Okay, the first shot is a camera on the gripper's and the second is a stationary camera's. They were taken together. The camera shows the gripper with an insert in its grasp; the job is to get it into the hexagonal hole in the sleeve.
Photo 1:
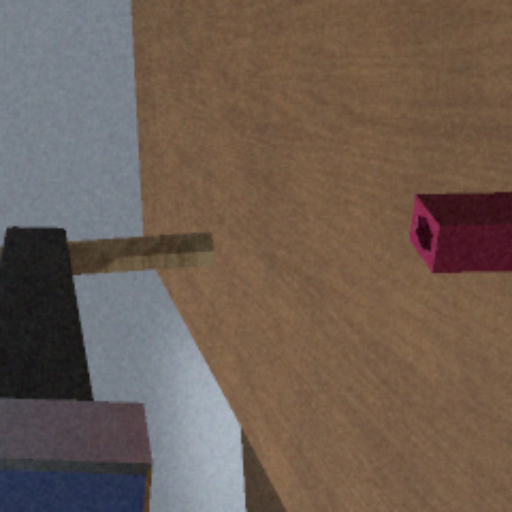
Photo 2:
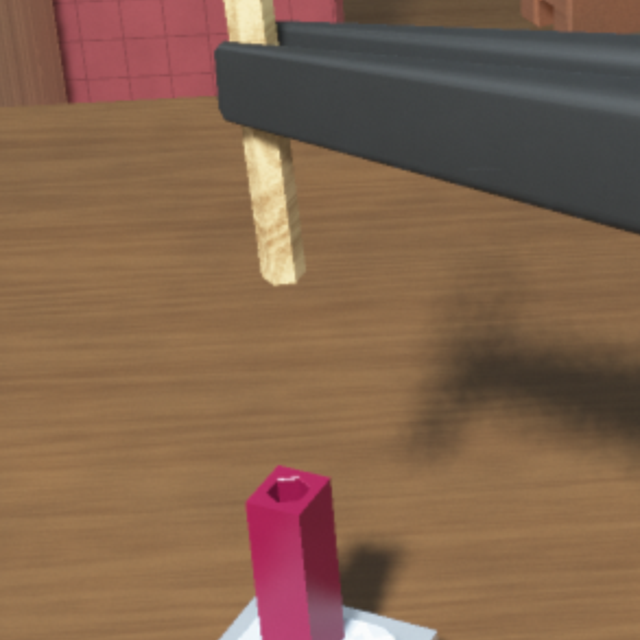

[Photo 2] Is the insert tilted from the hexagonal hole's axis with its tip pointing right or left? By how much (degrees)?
2 degrees right
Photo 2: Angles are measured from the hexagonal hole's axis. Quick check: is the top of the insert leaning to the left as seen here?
Yes.
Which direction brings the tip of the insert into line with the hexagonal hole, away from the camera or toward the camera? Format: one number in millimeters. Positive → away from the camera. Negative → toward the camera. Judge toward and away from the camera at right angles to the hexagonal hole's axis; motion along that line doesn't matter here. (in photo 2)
2.0
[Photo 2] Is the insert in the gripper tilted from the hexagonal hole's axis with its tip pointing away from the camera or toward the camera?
Away
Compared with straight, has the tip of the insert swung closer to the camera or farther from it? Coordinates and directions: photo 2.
farther
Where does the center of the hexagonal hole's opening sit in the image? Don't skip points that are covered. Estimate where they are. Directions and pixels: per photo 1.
(423, 232)
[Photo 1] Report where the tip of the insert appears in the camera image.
(212, 248)
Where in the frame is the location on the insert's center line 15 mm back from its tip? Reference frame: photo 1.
(142, 253)
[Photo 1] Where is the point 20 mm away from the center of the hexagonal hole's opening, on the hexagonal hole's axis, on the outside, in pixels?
(330, 234)
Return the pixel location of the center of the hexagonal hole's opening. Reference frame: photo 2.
(288, 489)
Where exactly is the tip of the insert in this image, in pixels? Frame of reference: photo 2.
(284, 273)
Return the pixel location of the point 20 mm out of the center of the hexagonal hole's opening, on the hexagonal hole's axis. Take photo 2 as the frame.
(278, 398)
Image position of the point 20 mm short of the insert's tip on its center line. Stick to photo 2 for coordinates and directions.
(270, 172)
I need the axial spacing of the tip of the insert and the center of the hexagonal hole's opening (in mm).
46.4
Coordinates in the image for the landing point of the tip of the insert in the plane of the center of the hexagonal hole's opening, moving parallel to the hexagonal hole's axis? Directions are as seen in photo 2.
(305, 494)
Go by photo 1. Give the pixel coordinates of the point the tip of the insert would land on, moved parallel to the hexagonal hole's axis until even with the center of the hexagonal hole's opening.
(431, 244)
